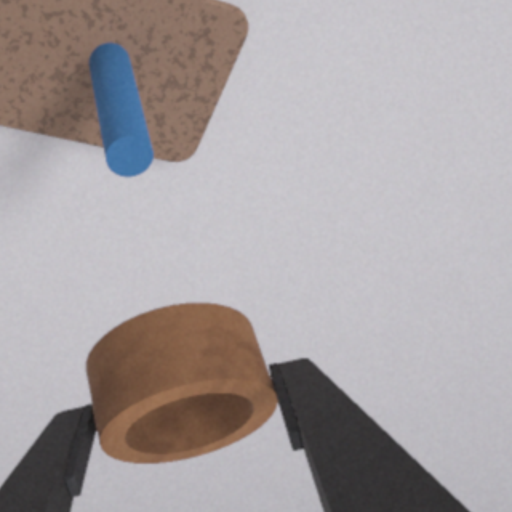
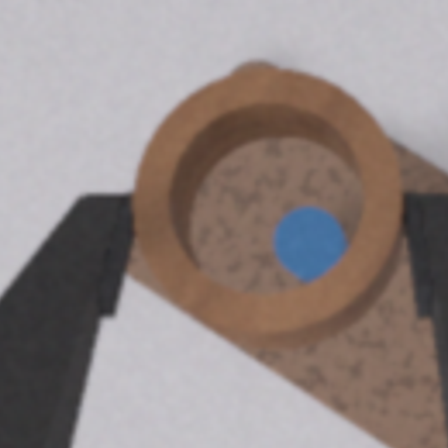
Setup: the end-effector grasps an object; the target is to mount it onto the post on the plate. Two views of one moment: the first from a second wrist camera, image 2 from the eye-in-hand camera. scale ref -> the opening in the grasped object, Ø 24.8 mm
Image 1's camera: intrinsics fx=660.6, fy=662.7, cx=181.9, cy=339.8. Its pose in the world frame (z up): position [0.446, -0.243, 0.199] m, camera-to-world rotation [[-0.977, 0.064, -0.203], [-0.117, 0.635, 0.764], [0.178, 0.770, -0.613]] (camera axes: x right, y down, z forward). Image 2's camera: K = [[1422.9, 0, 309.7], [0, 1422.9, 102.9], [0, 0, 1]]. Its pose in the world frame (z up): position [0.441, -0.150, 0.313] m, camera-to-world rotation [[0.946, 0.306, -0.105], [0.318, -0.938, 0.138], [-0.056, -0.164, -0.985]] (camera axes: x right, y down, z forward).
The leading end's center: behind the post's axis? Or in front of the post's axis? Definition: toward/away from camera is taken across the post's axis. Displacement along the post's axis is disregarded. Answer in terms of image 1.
in front

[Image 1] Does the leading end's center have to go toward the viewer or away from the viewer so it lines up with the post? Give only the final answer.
away

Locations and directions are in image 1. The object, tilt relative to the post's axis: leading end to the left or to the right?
left

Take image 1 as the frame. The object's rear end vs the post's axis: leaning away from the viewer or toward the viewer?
away

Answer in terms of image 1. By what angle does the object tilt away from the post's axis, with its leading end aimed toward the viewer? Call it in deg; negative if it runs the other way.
+8

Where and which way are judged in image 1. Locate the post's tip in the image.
(129,157)

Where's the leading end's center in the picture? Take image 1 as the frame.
(170,352)

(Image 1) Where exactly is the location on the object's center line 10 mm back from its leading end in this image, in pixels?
(182,396)

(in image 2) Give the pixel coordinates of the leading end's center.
(280,224)

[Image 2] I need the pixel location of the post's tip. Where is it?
(308,241)

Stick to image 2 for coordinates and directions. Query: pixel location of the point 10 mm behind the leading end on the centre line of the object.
(271,207)

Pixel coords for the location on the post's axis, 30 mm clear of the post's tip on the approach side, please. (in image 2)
(297,229)

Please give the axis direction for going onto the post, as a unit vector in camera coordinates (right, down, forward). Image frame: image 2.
[0.06, 0.16, 0.98]

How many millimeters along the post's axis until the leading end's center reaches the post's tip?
67.6 mm

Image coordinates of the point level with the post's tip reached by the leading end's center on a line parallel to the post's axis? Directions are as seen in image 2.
(308,254)

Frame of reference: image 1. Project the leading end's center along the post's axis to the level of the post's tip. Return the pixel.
(127,150)

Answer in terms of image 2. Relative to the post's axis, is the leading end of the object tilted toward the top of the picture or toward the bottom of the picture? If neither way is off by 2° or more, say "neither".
down

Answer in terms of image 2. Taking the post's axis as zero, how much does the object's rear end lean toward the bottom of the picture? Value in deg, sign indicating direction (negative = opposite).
-8
